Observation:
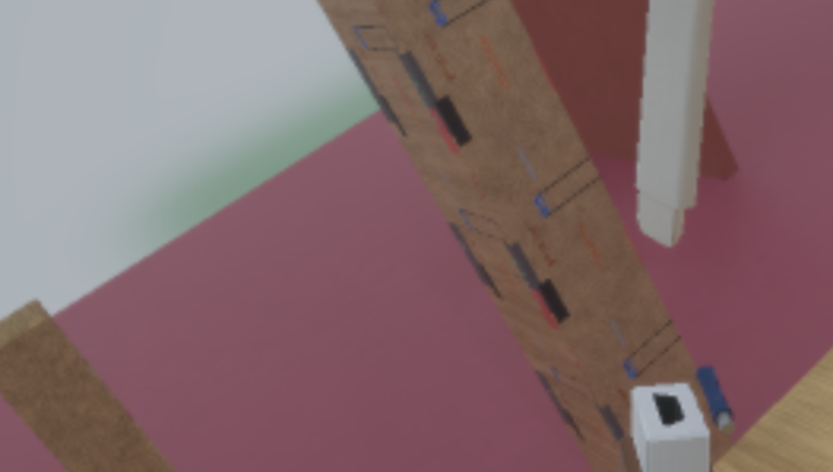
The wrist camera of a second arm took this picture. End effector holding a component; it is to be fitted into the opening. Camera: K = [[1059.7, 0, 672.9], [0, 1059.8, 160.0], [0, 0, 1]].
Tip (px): x=661, y=238
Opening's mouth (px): x=669, y=408
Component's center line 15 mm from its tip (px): x=671, y=118
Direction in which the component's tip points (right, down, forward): [-0.08, 0.95, 0.30]
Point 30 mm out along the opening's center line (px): x=673, y=173
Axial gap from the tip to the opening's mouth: 19.8 mm
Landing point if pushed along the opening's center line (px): x=659, y=384
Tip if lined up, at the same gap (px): x=672, y=257
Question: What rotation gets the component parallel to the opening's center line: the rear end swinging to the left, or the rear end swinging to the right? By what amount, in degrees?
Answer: Left, 4 deg
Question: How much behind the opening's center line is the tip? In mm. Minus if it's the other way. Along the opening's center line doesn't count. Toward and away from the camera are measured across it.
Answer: 5.7
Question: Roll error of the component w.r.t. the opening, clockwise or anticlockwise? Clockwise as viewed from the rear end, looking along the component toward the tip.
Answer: Anticlockwise
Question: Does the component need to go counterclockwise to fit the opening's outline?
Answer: No
